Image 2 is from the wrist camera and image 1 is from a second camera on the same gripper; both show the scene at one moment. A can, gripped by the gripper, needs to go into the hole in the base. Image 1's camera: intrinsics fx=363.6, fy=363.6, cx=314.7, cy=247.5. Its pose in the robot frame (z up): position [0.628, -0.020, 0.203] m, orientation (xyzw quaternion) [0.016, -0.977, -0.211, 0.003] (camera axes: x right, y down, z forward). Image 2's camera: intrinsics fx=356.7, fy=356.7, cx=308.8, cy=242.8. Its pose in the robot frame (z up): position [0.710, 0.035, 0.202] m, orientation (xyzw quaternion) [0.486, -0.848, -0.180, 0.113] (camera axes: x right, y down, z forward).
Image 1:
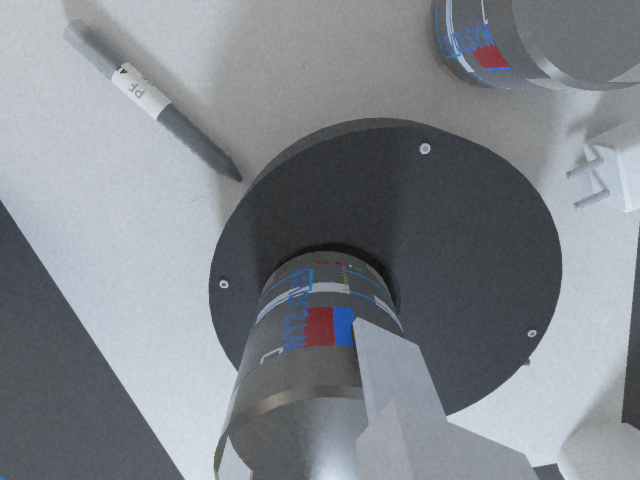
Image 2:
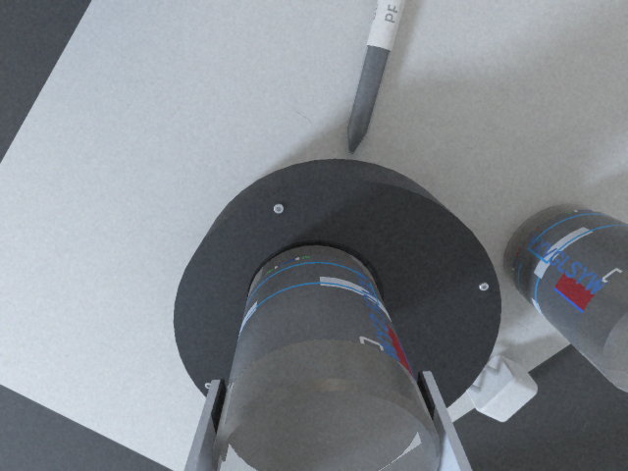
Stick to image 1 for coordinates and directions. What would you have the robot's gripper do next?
Shift the can 3 mm right. Then slide it straight in.
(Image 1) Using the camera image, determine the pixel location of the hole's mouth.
(331, 304)
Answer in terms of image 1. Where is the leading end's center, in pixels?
(325, 309)
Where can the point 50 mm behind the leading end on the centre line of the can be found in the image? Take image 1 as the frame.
(327, 383)
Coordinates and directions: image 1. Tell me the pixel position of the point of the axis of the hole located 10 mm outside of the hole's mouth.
(331, 316)
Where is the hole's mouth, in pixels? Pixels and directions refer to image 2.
(315, 302)
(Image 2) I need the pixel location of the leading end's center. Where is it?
(313, 302)
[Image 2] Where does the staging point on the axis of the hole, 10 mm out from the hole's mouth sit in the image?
(316, 313)
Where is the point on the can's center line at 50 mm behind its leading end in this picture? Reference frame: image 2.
(319, 375)
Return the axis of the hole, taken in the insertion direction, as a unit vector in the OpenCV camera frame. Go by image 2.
[-0.02, -0.41, 0.91]
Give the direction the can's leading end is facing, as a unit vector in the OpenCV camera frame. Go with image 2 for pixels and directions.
[-0.04, -0.39, 0.92]
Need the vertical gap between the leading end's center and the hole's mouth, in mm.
5 mm
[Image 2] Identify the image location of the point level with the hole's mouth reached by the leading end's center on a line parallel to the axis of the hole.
(313, 297)
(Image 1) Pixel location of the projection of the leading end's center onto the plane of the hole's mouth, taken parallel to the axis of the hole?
(324, 304)
